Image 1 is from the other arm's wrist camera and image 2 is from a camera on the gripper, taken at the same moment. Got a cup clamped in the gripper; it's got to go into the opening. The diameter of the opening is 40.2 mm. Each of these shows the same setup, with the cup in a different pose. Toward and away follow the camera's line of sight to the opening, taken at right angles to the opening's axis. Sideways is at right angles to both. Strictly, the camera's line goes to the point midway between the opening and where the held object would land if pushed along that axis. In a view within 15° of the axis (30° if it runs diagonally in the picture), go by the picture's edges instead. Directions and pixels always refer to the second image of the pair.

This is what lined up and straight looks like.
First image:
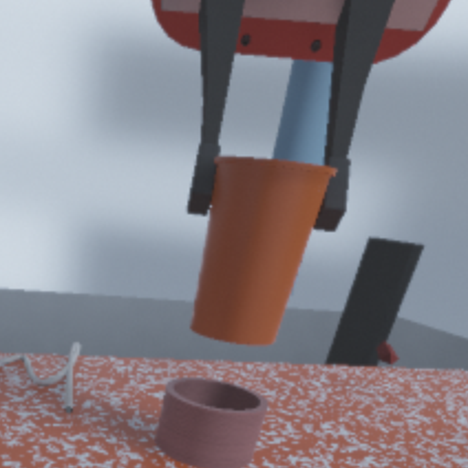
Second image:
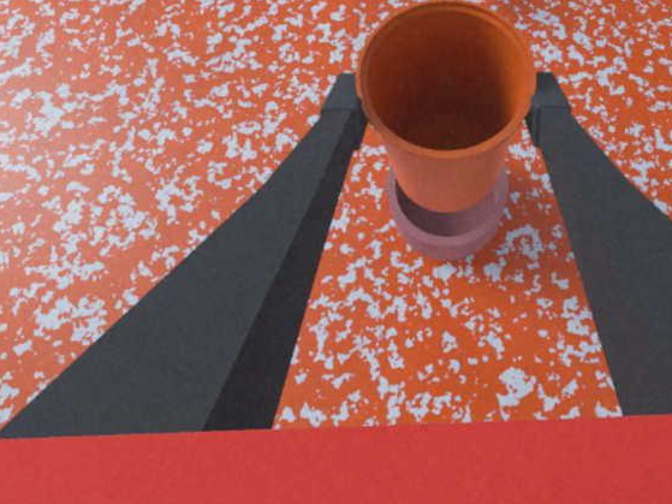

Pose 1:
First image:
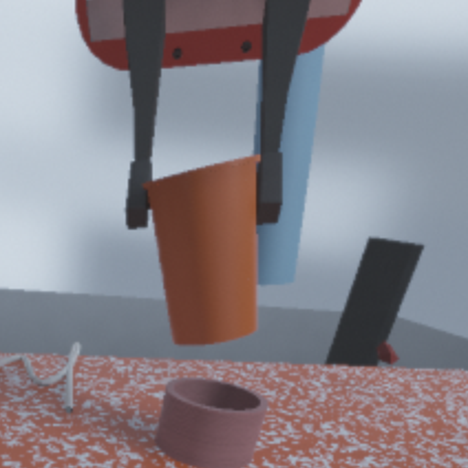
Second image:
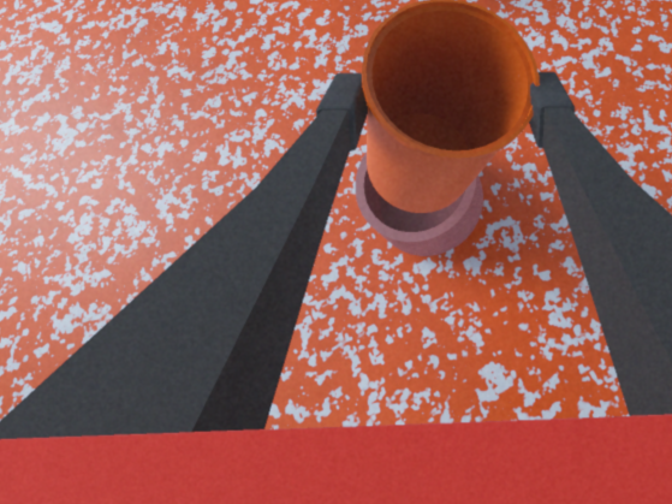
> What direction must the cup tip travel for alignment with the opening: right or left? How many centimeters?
Left, 0.5 cm

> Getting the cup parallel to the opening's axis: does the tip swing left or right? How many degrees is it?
Right, 16 deg

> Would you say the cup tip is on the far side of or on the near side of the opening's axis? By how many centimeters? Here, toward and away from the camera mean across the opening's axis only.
Near side, 0.5 cm

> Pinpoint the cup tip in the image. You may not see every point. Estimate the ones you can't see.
(420, 160)

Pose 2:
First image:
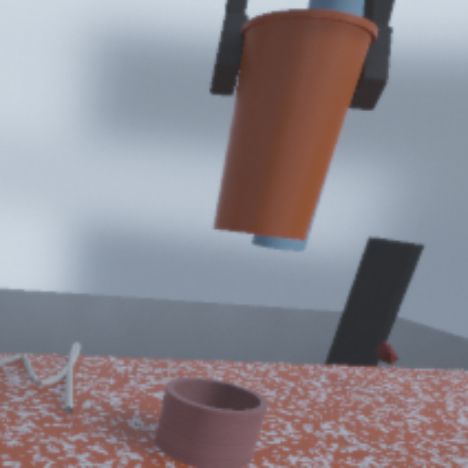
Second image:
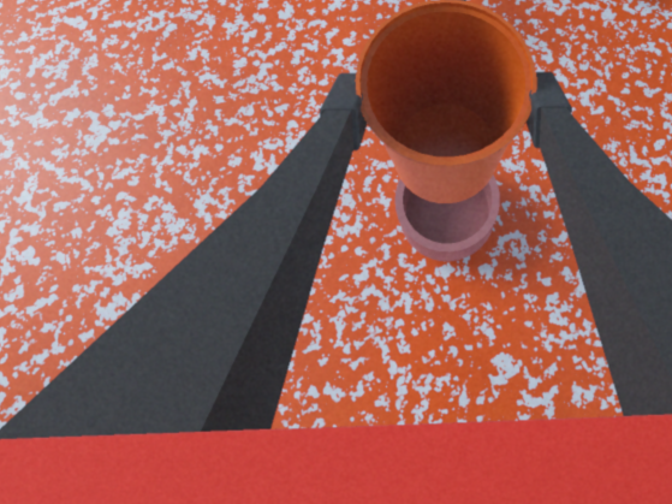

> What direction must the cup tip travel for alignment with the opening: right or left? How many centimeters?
Right, 0.1 cm

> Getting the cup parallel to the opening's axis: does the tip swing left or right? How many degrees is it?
0 deg

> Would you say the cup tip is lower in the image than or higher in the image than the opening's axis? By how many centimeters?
0.0 cm

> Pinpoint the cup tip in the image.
(446, 151)

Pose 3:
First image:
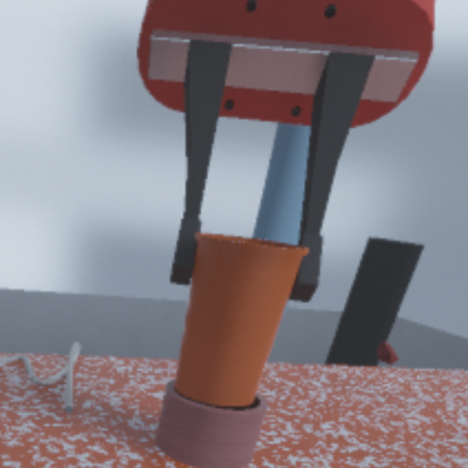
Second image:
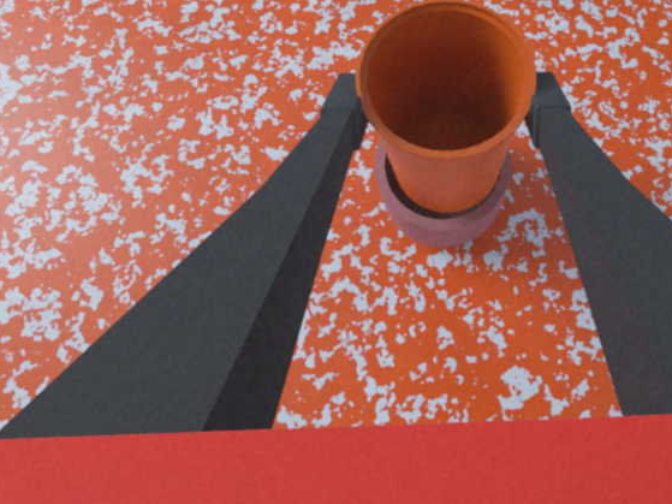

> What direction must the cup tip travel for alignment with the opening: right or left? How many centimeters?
Left, 0.2 cm

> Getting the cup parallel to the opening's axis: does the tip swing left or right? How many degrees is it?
0 deg

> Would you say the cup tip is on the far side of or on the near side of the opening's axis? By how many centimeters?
0.0 cm

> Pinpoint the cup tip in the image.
(447, 160)

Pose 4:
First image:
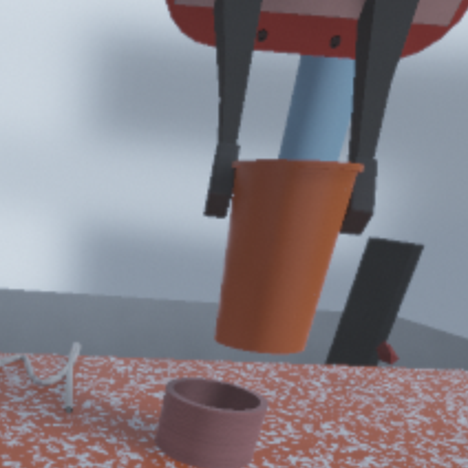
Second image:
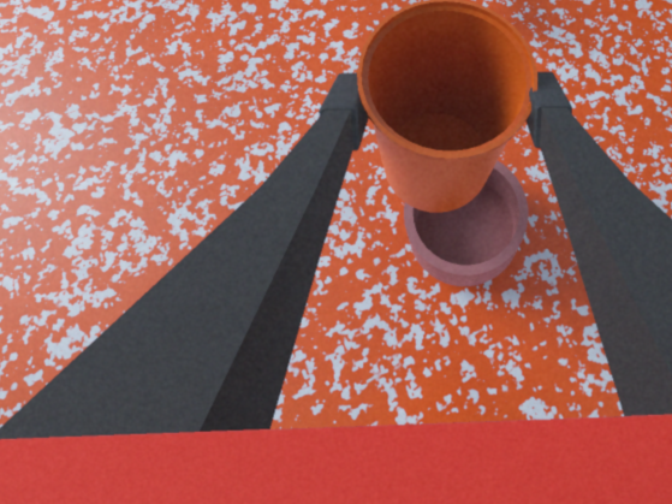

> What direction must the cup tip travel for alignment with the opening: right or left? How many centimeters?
Right, 1.1 cm

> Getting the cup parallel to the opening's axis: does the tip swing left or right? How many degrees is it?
Right, 4 deg

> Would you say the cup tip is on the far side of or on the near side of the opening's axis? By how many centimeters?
Far side, 1.0 cm

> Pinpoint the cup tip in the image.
(437, 160)

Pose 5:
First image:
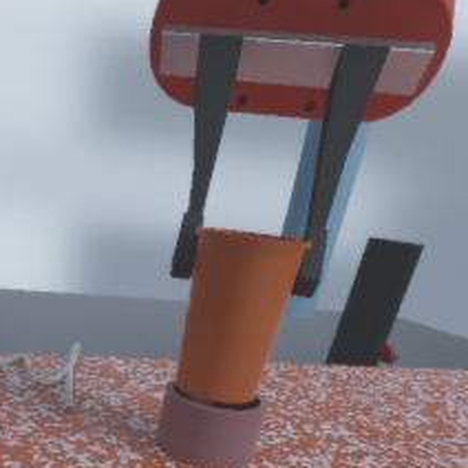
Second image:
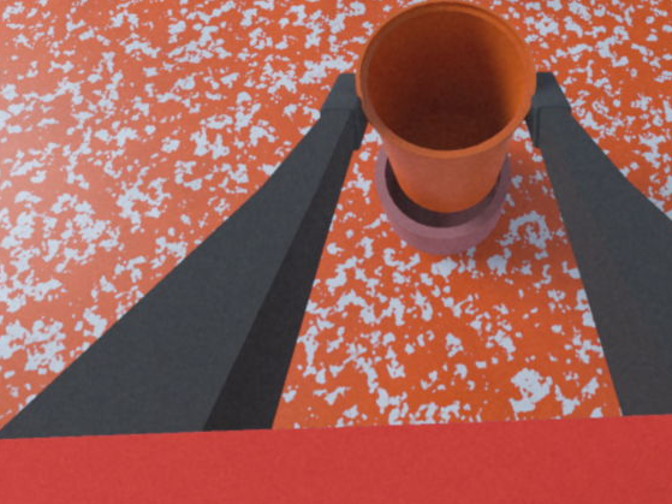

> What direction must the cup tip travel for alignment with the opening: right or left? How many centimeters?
Left, 0.2 cm

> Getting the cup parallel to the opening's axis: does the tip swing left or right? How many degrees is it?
0 deg

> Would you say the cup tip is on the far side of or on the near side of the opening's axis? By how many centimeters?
Far side, 0.2 cm

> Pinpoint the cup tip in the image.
(447, 160)
